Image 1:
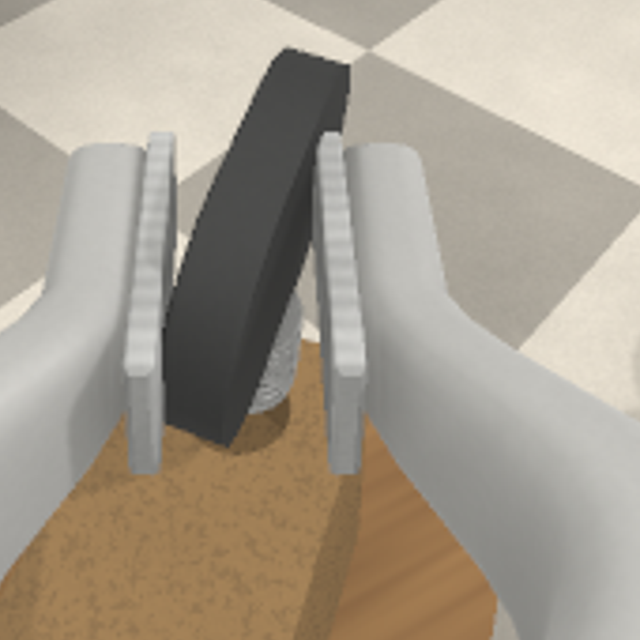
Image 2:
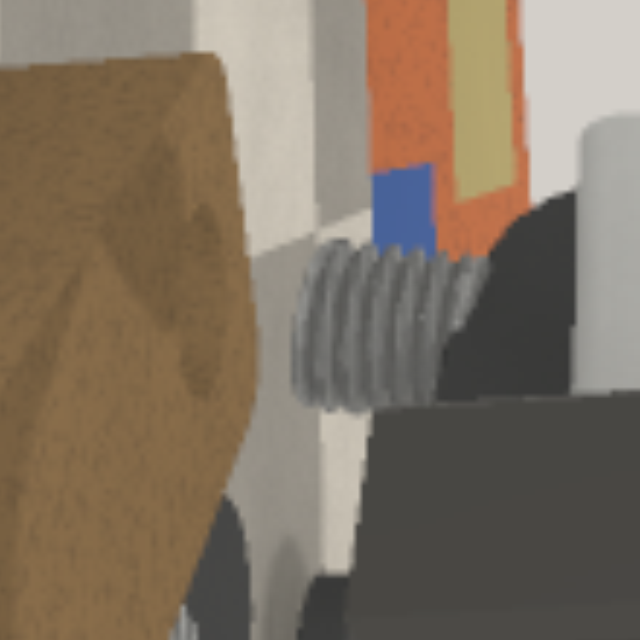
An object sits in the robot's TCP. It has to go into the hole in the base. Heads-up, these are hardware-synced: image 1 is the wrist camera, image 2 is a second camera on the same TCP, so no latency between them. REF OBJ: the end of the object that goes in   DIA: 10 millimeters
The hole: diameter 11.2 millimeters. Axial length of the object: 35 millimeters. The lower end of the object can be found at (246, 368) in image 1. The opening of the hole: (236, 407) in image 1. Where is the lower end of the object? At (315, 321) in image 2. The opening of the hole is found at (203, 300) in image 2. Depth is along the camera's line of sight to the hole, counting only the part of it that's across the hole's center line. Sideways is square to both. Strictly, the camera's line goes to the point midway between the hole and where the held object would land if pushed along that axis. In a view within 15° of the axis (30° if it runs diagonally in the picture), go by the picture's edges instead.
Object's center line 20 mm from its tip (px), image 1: (259, 247)
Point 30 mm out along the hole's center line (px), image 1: (235, 183)
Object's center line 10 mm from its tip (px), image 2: (472, 341)
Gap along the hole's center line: 7.2 mm
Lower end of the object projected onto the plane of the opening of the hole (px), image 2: (202, 328)
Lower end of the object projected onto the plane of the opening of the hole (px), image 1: (246, 417)

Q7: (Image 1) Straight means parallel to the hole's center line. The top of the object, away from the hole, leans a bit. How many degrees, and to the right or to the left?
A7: 3.4° to the right

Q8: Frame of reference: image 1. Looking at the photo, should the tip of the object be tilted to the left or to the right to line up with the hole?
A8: To the right.

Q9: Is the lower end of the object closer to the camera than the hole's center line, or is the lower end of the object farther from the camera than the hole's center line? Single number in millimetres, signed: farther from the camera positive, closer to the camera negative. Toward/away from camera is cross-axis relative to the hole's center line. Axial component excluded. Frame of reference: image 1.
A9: -1.3

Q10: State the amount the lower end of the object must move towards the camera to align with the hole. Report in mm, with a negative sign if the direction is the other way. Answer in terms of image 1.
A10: -1.3

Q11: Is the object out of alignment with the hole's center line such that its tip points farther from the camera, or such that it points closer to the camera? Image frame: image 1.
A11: Farther

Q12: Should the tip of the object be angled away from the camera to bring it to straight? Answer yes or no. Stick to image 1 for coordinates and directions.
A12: no
